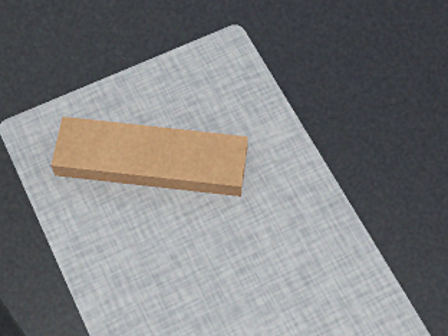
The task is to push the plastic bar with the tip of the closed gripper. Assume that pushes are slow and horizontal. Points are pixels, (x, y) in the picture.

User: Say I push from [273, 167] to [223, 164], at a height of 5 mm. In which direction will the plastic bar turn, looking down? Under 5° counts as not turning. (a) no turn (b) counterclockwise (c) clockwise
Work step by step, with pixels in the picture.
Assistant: In the picture, it goes mostly left.
The center of mass is at [151, 156].
The push's line passes through the center of mass.
Pushing left, through the center of mass, slides it with almost no turn.
Answer: a
